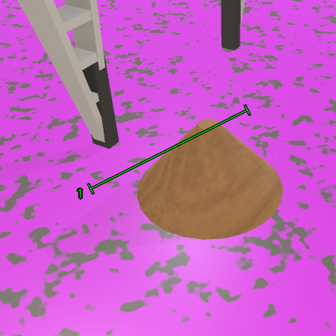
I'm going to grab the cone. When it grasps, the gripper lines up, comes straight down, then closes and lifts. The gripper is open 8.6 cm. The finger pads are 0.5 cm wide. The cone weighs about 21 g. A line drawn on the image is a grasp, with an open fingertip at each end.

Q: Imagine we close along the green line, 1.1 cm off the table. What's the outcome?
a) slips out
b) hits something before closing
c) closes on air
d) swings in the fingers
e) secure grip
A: a
